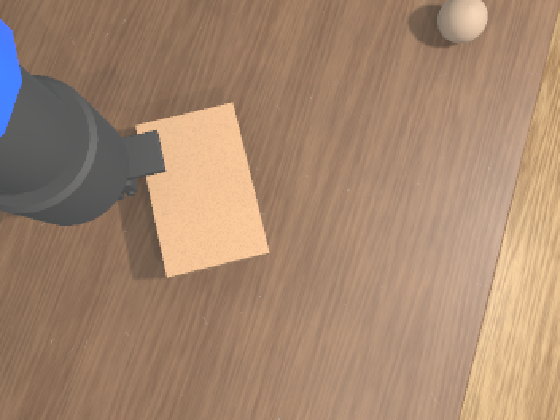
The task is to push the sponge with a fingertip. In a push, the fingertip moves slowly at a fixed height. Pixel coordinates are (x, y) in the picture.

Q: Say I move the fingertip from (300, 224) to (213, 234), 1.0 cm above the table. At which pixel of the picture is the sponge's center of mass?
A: (203, 191)

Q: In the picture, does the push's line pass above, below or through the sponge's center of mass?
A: Below it

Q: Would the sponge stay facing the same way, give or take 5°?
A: No.
